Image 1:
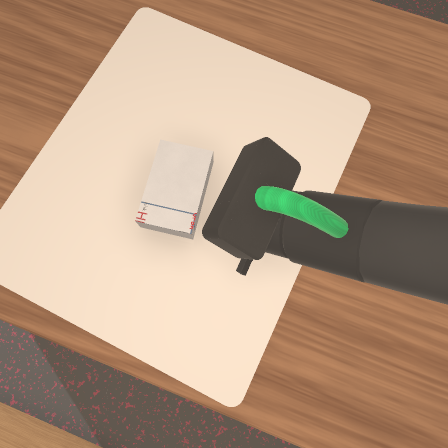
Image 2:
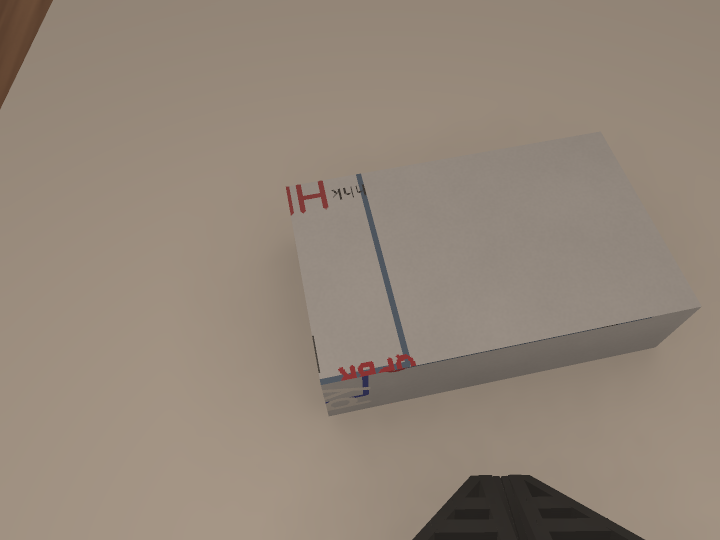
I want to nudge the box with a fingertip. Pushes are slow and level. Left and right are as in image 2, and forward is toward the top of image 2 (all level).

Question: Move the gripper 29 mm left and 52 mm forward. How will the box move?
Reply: It slides, and turns clockwise by about 30° (seen from above).

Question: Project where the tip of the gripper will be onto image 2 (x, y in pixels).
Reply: (361, 280)

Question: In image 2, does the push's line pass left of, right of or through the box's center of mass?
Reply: Left of it

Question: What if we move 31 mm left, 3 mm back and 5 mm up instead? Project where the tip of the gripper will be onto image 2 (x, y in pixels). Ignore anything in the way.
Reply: (350, 500)
